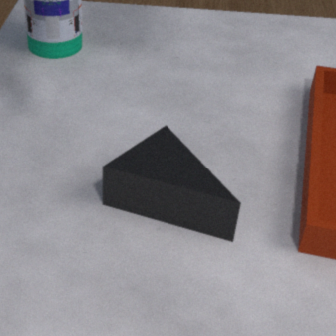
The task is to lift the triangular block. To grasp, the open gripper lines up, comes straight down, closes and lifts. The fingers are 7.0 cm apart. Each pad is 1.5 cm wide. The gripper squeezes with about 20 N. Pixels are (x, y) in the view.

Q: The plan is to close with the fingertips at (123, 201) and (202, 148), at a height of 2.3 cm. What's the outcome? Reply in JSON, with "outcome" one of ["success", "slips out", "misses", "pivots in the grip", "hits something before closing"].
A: {"outcome": "success"}
